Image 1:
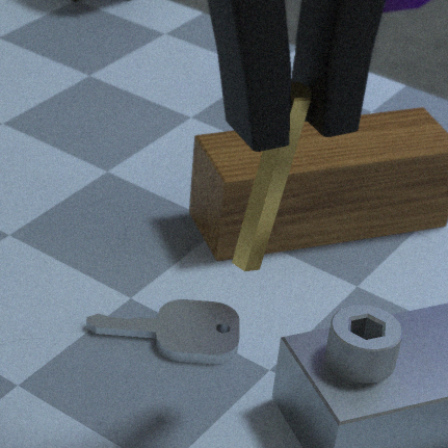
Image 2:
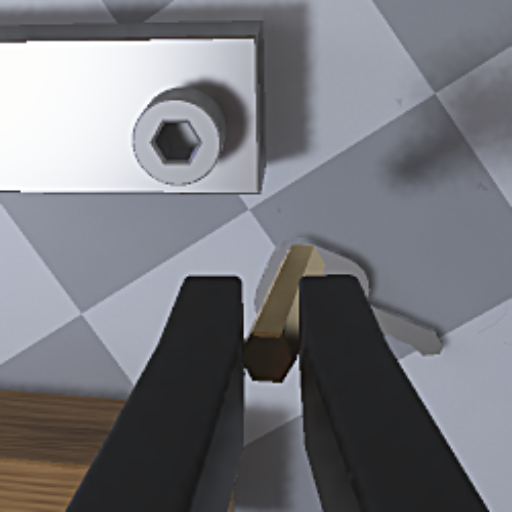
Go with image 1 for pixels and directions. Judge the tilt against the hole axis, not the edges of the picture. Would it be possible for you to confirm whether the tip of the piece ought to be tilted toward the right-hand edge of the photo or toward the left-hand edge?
It ought to be tilted toward the right-hand edge.
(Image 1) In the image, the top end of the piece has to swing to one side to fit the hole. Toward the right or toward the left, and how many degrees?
Toward the left, 7°
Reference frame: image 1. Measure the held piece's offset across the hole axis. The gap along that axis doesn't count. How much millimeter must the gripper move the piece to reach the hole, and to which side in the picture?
30.3 mm to the right
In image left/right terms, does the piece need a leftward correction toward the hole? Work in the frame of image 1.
No
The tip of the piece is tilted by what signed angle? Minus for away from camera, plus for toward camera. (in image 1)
-4°
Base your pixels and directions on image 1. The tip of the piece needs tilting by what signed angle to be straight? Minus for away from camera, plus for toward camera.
+4°
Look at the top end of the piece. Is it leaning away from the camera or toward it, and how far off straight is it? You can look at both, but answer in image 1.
Toward the camera, 4 degrees
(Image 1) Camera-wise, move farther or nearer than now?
Nearer
